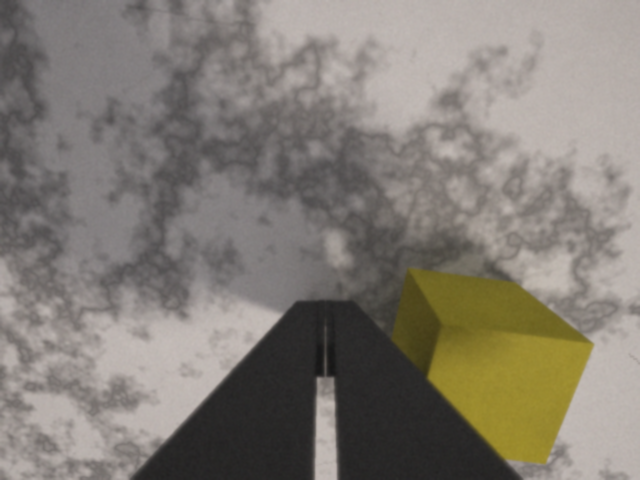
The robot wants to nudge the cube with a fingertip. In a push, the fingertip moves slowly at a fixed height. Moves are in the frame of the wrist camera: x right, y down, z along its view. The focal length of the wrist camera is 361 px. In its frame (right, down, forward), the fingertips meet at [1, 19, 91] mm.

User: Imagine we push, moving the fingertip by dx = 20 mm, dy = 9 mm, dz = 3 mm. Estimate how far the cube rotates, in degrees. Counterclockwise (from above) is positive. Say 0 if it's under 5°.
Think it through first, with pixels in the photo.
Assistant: The push goes from [325, 314] to [404, 349].
In the photo, it goes mostly right.
The center of mass is at [468, 355]. Projected to the push's height, it's at [453, 331].
The push's line passes below the center of mass.
Pushing right, below the center of mass, turns it counterclockwise.
Answer: 13
